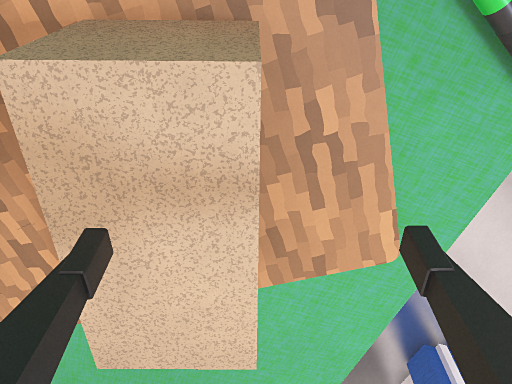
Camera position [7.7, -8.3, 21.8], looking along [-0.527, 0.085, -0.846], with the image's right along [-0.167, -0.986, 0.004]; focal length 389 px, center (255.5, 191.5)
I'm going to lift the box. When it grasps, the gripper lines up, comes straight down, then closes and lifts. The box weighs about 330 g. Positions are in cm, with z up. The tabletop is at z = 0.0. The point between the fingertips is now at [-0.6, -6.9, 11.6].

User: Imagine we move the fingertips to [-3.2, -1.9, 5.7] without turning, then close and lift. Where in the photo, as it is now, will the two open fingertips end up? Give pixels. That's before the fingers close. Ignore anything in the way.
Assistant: [71, 220] and [262, 218]

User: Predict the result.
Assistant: It's held firmly, and lifts cleanly.

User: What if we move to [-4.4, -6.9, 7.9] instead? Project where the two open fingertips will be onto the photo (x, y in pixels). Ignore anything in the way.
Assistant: [165, 253] and [373, 252]

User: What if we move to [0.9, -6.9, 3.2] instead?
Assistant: [152, 111] and [348, 109]
